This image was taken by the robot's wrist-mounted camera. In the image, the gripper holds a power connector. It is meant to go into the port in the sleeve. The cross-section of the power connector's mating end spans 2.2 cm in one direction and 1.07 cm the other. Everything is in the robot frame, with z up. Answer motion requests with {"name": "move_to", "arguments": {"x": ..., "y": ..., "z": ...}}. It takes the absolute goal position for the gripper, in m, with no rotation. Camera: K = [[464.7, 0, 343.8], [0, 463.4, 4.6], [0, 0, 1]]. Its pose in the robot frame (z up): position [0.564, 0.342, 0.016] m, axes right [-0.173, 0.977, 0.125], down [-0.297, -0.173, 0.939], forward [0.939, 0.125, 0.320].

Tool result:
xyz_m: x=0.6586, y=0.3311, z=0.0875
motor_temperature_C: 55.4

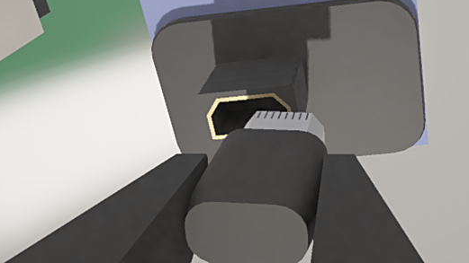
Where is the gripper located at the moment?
x=0.6586, y=0.3311, z=0.0875

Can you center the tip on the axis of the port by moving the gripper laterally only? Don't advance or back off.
{"name": "move_to", "arguments": {"x": 0.6607, "y": 0.3206, "z": 0.0850}}

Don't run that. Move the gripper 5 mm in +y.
{"name": "move_to", "arguments": {"x": 0.6586, "y": 0.3361, "z": 0.0875}}
